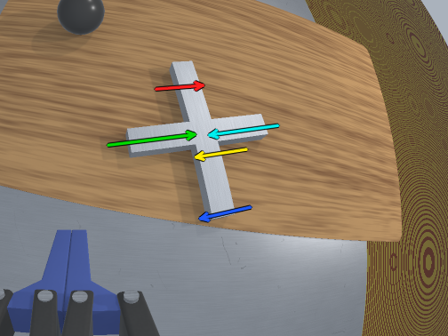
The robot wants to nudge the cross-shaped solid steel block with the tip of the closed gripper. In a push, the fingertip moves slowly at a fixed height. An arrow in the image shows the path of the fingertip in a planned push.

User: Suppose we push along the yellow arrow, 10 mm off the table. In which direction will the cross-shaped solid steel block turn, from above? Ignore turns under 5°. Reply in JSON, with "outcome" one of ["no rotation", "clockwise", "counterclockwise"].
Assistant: {"outcome": "clockwise"}
